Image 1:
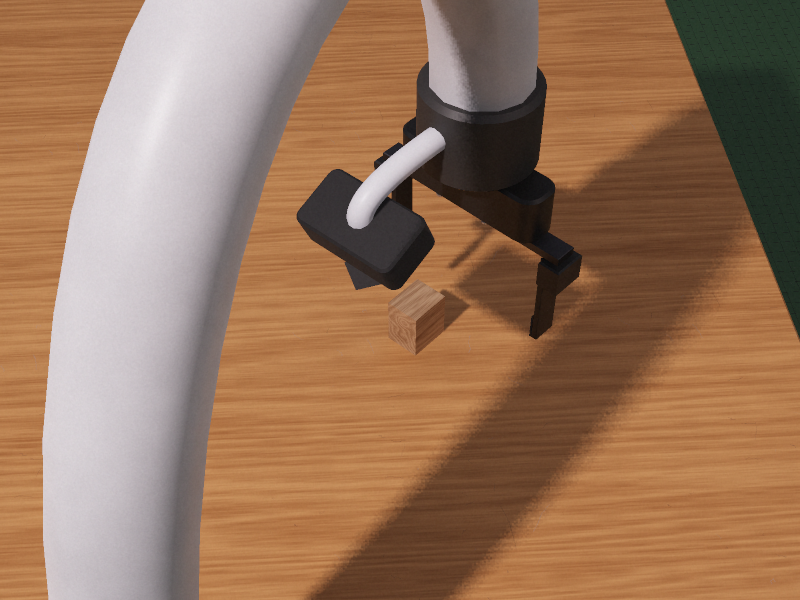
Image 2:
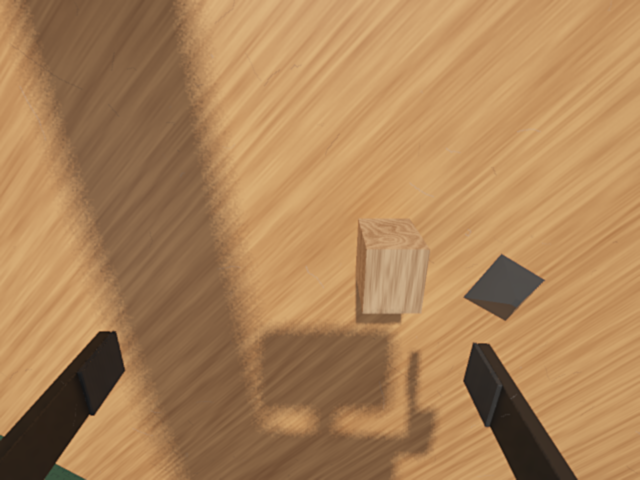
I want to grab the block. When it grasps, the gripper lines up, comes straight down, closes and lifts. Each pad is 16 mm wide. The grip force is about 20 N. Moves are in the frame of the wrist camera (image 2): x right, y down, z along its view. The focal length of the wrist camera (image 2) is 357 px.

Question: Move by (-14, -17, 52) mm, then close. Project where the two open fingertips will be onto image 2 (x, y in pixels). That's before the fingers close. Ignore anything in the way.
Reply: (153, 278) and (388, 285)

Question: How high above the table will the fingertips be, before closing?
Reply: 15 mm

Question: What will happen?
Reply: A finger hits the block on the way in.
